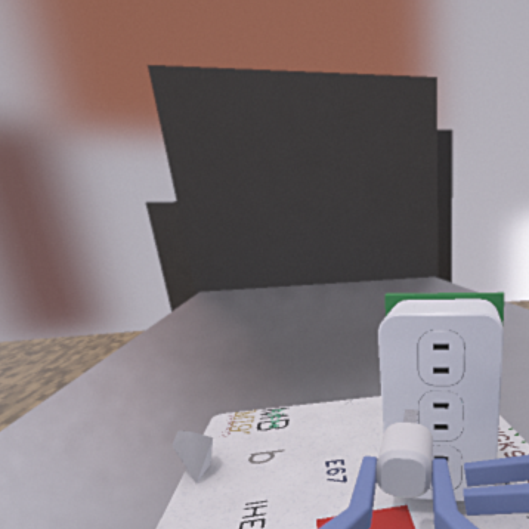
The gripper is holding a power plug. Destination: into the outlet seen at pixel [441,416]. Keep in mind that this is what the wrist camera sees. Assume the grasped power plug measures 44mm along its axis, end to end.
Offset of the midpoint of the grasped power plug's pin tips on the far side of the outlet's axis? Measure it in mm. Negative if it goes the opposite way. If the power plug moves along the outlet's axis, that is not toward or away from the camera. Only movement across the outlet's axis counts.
-4
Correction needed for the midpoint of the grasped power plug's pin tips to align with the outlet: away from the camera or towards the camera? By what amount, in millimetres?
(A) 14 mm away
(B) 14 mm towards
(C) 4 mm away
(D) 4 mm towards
C
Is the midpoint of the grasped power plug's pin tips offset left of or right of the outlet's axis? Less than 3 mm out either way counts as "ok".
Left
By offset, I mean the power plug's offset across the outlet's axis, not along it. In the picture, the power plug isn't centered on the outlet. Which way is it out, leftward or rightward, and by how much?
Leftward, 14 mm
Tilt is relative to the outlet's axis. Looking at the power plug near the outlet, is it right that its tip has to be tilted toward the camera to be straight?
No
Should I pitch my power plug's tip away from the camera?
Yes.
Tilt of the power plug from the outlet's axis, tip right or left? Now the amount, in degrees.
3 deg left
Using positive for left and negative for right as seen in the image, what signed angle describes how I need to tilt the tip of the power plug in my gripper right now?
-3°
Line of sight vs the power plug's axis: 31 deg
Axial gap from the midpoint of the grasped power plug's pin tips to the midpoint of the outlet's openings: 22 mm
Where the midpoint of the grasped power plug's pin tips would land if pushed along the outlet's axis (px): [416, 404]
